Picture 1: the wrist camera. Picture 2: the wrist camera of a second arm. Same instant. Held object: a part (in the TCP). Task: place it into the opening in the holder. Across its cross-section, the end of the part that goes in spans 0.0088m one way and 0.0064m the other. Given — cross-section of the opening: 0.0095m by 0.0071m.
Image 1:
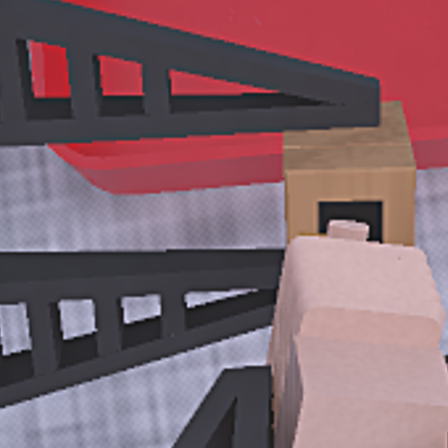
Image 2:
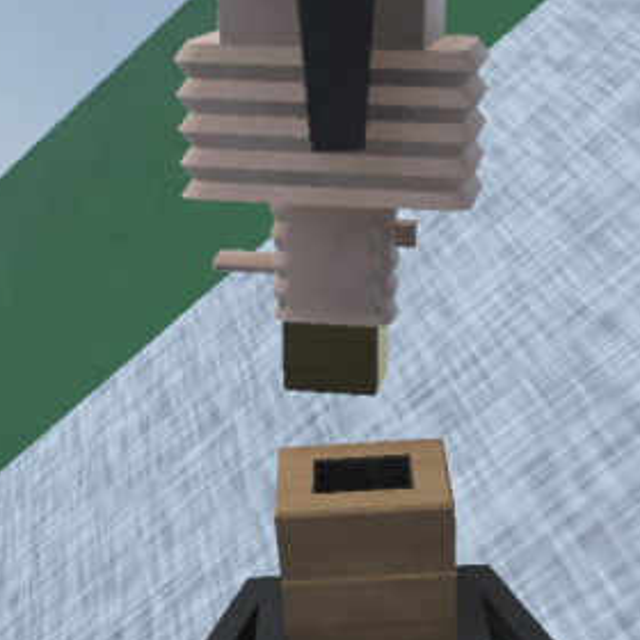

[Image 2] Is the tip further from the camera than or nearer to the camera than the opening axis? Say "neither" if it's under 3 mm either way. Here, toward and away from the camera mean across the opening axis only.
Nearer
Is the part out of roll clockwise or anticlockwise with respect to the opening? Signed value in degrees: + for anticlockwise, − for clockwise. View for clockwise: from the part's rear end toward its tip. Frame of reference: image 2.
-11
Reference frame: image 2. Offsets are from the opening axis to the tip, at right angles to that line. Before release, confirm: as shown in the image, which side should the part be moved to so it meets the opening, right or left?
Right
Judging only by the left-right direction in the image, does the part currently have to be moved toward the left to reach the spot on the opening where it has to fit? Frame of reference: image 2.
No
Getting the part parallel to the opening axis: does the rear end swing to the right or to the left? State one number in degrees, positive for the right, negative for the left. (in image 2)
-4
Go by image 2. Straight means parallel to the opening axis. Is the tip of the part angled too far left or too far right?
Too far left
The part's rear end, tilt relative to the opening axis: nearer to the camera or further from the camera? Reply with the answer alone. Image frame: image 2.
Further
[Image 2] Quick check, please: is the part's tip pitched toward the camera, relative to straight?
Yes
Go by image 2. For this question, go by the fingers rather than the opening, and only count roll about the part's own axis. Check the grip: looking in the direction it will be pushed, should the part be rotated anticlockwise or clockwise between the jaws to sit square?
It should be rotated anticlockwise between the jaws.
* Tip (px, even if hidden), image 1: [319, 269]
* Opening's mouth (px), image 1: [350, 241]
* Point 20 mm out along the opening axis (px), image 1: [359, 318]
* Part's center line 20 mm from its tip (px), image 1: [340, 364]
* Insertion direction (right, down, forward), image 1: [-0.02, -0.54, 0.84]
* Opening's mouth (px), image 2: [362, 473]
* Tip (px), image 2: [336, 382]
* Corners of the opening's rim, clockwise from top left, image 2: [315, 460], [407, 455], [411, 487], [315, 492]
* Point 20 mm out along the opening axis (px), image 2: [351, 280]
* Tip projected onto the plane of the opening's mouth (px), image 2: [343, 493]
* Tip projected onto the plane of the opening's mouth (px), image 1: [316, 227]
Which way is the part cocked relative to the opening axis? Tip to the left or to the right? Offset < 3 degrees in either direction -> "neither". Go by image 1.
Left
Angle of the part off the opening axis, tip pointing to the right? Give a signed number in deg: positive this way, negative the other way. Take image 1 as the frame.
-4
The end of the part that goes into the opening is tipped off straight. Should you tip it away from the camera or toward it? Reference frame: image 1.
away
